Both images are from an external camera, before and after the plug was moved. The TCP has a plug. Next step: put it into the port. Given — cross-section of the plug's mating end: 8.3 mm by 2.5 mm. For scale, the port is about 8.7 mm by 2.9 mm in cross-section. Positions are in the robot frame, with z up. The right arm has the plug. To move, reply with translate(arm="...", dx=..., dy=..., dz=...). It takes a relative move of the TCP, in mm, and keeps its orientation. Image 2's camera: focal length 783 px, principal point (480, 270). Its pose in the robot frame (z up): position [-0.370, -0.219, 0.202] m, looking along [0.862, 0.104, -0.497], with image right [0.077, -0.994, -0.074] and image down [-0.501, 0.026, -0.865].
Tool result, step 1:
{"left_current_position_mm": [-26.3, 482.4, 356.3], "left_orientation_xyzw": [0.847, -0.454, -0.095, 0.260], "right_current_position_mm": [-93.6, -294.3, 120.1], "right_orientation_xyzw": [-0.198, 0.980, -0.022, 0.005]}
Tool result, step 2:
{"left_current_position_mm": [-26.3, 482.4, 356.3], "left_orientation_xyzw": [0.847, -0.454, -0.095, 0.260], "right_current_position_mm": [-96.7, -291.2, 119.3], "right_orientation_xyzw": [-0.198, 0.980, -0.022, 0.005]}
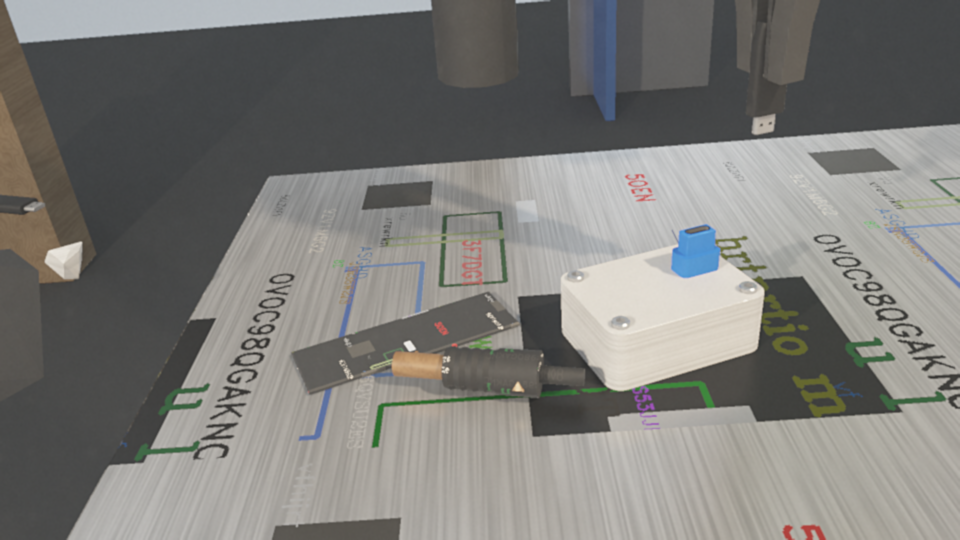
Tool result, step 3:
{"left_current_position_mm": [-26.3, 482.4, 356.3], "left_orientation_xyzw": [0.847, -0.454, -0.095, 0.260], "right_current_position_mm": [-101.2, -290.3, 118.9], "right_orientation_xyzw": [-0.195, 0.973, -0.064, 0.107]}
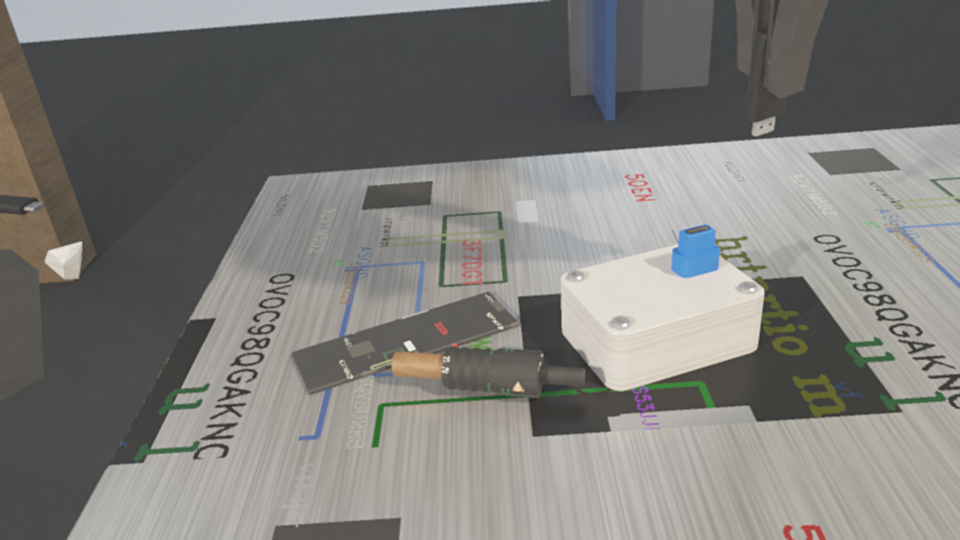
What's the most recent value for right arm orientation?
[-0.195, 0.973, -0.064, 0.107]
